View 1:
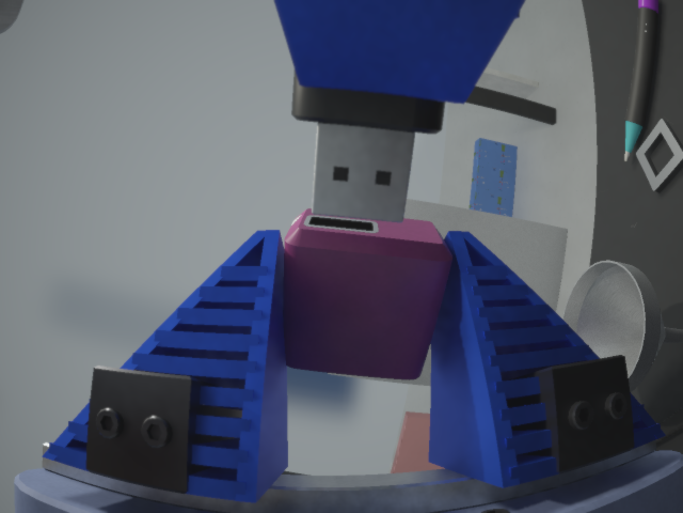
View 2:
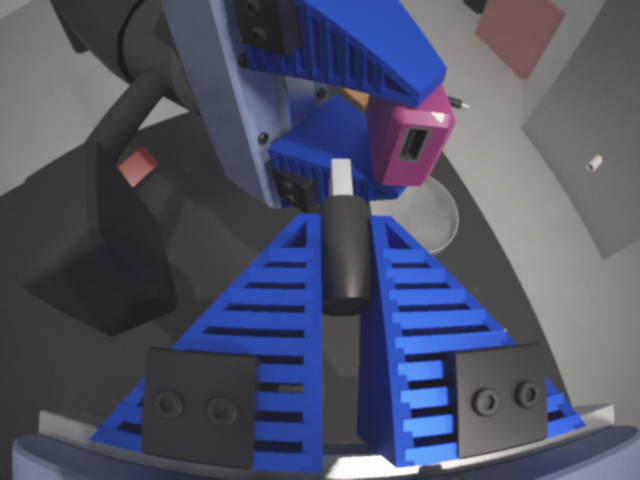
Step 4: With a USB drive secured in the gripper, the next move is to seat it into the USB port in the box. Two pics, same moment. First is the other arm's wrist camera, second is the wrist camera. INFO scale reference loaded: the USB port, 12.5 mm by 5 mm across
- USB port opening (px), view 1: (341, 223)
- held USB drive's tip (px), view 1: (357, 213)
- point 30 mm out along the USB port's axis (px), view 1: (355, 66)
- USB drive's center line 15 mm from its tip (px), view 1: (368, 101)
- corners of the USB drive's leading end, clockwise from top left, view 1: (314, 205), (399, 213), (403, 223), (311, 214)
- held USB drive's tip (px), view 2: (339, 173)
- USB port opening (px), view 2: (413, 145)
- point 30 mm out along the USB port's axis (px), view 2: (431, 248)
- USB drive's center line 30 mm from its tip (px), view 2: (344, 289)
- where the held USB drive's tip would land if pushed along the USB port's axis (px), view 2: (337, 146)
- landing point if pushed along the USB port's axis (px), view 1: (350, 272)
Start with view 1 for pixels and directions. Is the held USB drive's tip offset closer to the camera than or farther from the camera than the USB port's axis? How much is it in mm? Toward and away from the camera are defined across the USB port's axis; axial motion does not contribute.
closer, 20 mm
